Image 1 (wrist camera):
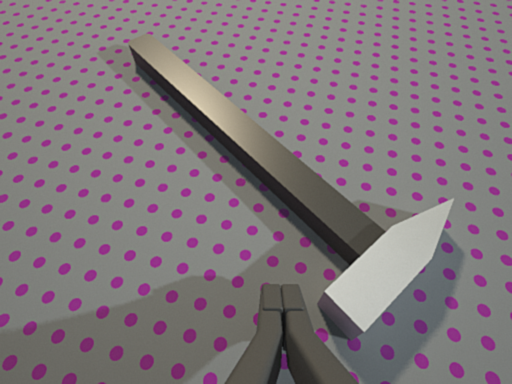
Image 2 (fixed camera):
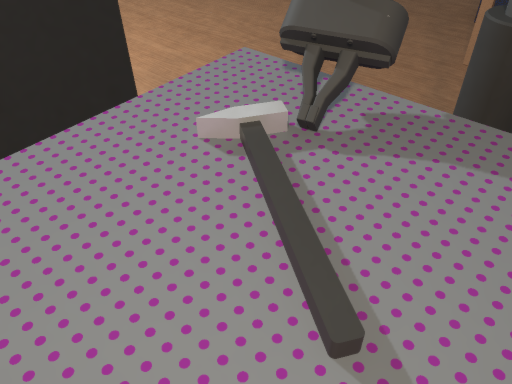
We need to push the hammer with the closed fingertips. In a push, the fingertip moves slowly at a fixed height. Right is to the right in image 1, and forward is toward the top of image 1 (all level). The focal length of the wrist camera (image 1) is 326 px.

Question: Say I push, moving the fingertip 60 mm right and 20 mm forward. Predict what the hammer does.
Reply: It slides, and turns counterclockwise by about 30° (seen from above).
